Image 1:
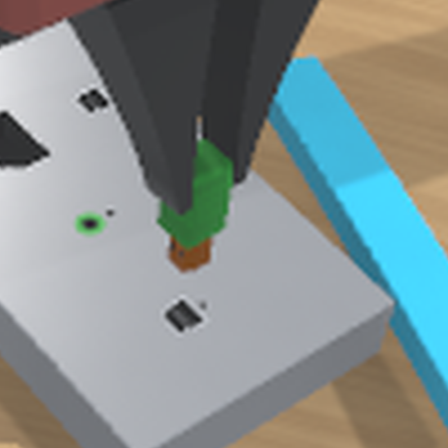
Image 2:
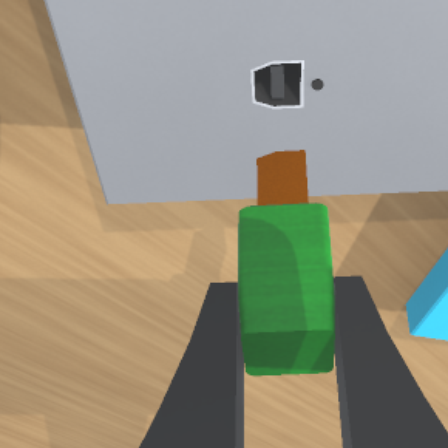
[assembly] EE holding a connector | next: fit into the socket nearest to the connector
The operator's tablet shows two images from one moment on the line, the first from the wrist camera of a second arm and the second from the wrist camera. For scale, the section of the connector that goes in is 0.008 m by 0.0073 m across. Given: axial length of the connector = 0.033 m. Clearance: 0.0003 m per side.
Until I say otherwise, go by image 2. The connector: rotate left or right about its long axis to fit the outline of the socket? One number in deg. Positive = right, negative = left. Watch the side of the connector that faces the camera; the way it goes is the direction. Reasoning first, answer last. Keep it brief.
Across its tip, its midline runs from [257, 171] to [305, 168]
Matched to the socket, that would run from [257, 170] to [305, 168]
So it's rolled about 1° left
So: 1

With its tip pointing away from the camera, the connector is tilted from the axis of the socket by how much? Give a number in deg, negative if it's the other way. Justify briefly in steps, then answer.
If it were straight, the connector would be seen about 44° from end-on
It's seen about 44° from end-on
Its rear end leans 44 - 44 = 0°
So: 0

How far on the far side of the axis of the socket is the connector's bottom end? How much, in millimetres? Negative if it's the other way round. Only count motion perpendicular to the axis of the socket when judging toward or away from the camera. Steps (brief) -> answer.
Image 2: tip at [281, 169], socket at [277, 85]
Image 1: tip at [186, 259], socket at [181, 316]
Let g be the gap along the axis, d the offset away from image 2's camera, and s the offset to the right in image 2
s ≈ 0.0 mm
In image 2 it looks 12.1 mm out along the axis: 0.62 g + 0.79 d = 12.1
In image 1 it looks 13.9 mm out along the axis: 0.63 g - 0.54 d + 0.56 s = 13.9
Solving: g = 21.0 mm, d = -1.2 mm
So: -1.2

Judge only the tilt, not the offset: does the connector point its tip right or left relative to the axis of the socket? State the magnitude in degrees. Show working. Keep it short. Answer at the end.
Tip at [281, 169]
30 mm back along its center line: [287, 333]
If it were straight, that would be at [288, 332]
The difference has a component of 1.0 px left
At about 7.54 px/mm, that's 1.0 / 7.54 = 0.1 mm
Its rear end leans asin(0.1 / 30) = 0° that way
So: 0°
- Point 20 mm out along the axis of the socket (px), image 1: [189, 264]
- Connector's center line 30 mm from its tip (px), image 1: [198, 171]
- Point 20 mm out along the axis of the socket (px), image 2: [281, 170]
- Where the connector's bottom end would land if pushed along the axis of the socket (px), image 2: [277, 80]
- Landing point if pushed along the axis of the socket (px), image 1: [179, 314]
